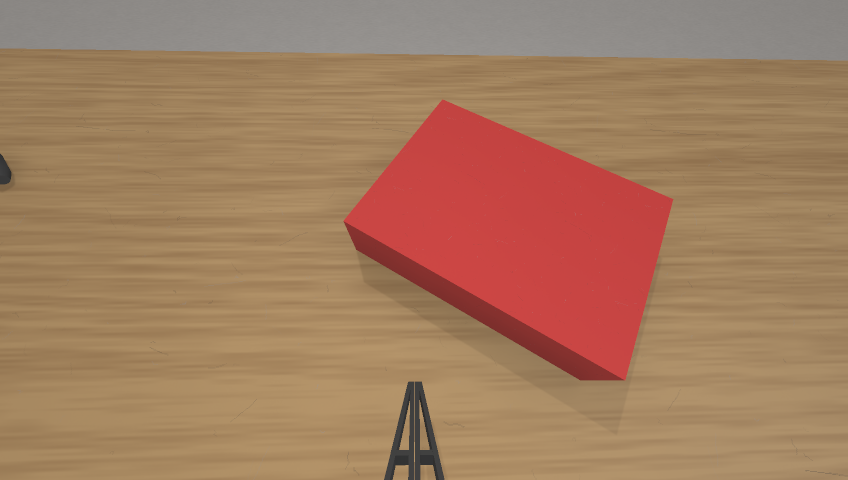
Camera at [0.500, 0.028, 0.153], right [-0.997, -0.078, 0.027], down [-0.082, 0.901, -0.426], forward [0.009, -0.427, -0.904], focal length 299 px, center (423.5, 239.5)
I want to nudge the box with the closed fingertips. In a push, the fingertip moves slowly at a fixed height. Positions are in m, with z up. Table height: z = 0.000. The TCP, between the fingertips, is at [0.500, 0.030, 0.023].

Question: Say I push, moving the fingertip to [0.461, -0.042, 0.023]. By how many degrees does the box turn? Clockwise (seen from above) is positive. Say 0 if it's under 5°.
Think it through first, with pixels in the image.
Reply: The push goes from [414, 385] to [506, 230].
In the image, it goes mostly up.
The center of mass is at [504, 226]. Projected to the push's height, it's at [508, 219].
The push's line passes through the center of mass.
Pushing up, through the center of mass, slides it with almost no turn.
Answer: 0

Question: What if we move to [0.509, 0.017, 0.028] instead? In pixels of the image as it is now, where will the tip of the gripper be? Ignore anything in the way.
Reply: [394, 347]

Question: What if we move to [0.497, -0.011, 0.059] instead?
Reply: [434, 256]
